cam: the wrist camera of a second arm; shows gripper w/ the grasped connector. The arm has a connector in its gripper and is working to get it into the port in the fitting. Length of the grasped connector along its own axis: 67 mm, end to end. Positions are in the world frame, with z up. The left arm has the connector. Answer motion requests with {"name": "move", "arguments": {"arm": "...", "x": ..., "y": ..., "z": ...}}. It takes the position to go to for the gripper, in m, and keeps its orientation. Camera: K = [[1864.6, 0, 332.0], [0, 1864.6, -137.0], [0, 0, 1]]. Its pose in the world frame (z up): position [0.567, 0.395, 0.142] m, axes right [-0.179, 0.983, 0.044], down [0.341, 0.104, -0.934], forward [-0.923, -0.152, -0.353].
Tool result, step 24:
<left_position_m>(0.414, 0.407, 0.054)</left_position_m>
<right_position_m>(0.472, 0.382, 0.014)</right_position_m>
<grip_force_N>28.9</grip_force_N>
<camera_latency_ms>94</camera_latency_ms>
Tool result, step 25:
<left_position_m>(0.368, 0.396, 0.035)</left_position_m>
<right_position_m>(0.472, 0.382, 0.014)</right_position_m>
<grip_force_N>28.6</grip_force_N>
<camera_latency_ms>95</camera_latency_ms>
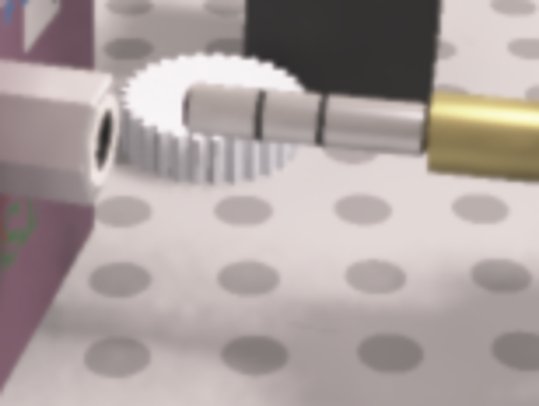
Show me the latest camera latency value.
95 ms
